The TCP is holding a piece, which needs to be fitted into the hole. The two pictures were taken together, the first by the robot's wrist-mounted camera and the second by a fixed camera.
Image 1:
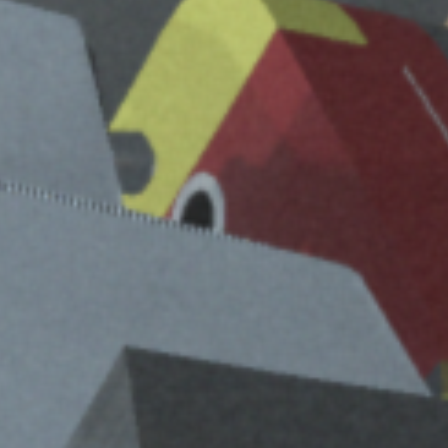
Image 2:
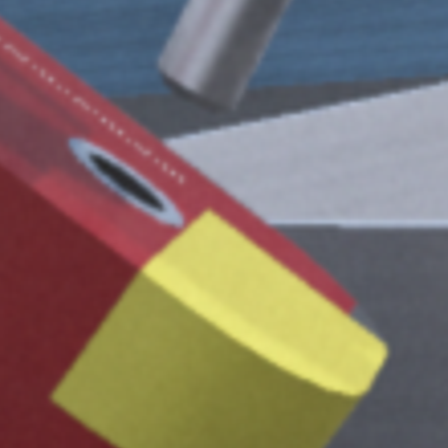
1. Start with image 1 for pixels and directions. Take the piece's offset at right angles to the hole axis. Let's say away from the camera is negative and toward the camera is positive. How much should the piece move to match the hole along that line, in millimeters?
-3 mm
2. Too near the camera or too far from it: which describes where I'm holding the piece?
Too near the camera.
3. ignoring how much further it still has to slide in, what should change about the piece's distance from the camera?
make it farther
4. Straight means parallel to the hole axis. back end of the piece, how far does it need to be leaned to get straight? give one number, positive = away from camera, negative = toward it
+5°
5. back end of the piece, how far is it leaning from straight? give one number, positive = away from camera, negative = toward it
-5°
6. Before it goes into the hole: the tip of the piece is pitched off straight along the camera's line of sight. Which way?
Away from the lens
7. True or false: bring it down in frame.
True
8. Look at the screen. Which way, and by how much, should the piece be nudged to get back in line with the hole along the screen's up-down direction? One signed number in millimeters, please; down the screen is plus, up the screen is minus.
+5 mm
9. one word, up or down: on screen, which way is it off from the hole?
up
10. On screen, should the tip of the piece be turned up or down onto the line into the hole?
down
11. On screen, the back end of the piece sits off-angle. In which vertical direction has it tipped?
Down
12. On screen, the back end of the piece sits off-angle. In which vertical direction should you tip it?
Up
